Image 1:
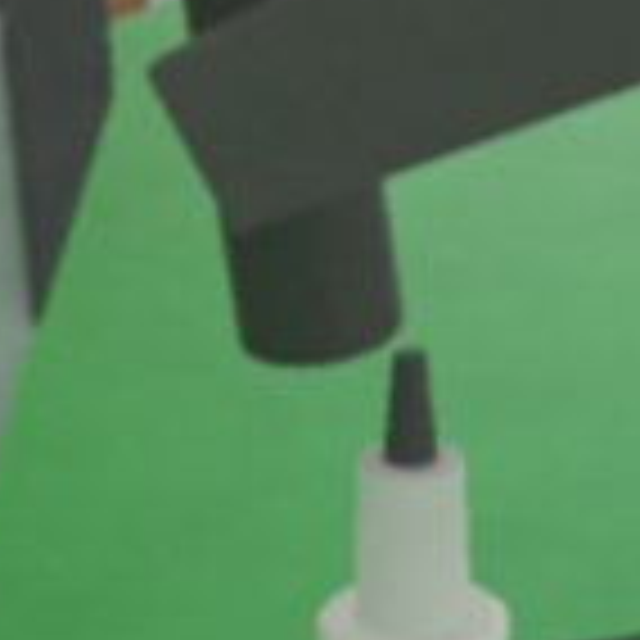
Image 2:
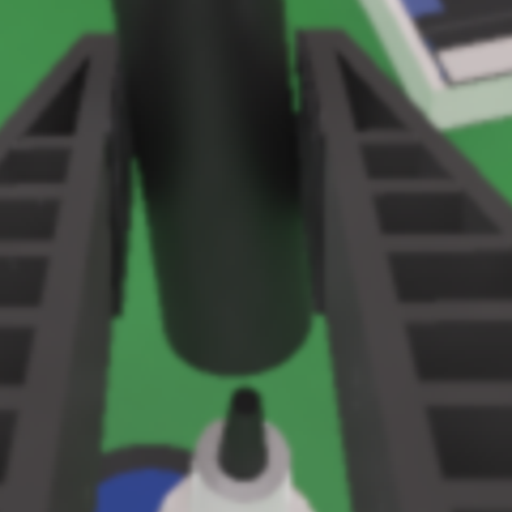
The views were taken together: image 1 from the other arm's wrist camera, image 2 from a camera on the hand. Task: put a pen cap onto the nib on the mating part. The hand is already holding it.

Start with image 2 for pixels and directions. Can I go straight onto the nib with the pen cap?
No. Tilt the pen cap's tail end 7 degrees right and 6 degrees toward the camera, pivoting on its lower end. Move the pen cap 1 mm right and 8 mm toward the camera. Then guide it straight on.

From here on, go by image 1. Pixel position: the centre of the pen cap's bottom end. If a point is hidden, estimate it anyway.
[322, 330]

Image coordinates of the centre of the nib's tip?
[409, 353]

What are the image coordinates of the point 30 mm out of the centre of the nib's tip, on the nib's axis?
[406, 29]

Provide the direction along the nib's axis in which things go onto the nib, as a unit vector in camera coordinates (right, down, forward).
[0.00, 0.98, 0.20]

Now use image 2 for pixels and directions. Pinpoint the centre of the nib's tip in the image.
[246, 400]

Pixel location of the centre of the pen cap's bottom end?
[237, 317]

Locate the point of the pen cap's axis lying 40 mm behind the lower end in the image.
[198, 4]

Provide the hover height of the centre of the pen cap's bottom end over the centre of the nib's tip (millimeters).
2 mm

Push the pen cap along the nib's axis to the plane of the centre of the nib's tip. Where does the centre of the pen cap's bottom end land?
[237, 331]

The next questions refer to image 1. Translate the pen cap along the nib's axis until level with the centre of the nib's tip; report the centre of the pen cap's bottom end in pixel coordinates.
[322, 354]
